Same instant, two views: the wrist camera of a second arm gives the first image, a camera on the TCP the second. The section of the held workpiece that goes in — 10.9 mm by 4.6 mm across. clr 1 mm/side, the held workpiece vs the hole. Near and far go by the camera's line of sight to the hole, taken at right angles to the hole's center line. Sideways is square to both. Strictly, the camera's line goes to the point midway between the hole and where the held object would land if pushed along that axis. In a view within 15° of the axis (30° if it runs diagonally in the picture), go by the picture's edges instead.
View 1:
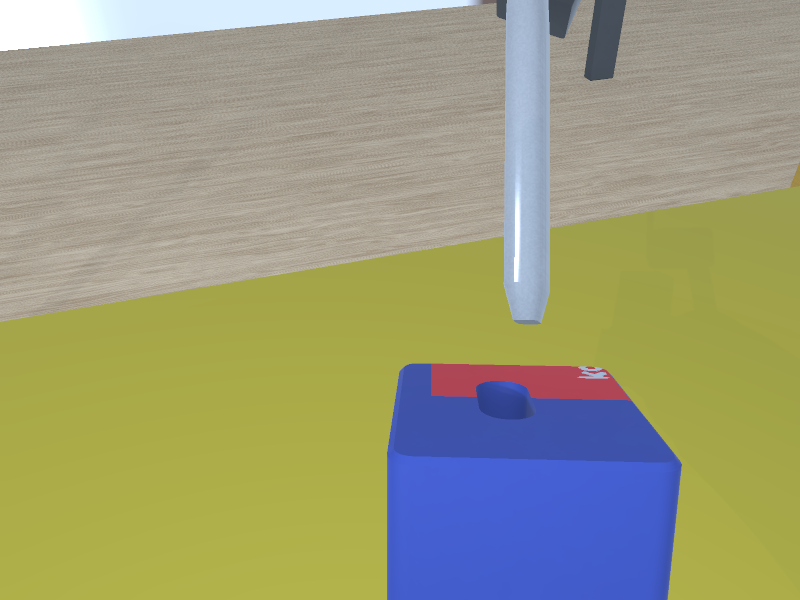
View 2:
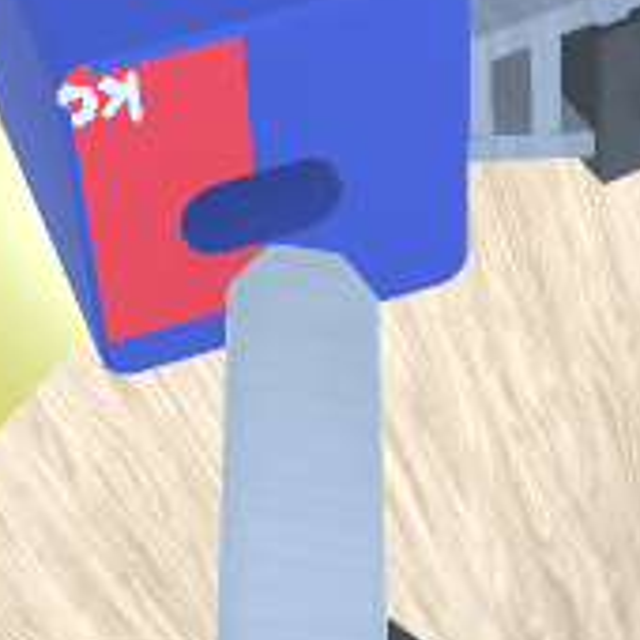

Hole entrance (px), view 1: (504, 398)
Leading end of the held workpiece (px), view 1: (527, 322)
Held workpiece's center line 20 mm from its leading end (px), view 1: (528, 156)
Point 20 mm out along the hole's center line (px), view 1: (511, 233)
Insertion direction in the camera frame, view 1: [0.00, 0.98, 0.22]
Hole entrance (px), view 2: (261, 207)
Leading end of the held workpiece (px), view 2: (303, 263)
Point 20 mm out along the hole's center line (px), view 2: (352, 381)
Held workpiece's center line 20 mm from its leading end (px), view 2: (302, 465)
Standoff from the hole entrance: 0.010 m
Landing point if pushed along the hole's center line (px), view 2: (261, 182)
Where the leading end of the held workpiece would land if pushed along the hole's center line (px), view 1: (523, 399)
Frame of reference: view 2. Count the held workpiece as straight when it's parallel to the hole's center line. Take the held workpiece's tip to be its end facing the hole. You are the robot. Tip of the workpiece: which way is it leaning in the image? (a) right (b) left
a
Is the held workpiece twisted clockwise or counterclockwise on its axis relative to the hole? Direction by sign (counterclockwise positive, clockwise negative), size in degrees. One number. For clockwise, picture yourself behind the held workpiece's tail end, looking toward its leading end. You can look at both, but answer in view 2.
-16
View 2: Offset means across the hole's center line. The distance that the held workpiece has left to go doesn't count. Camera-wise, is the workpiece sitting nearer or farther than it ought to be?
nearer
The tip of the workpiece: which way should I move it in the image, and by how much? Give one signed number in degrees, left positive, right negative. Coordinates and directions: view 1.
2°
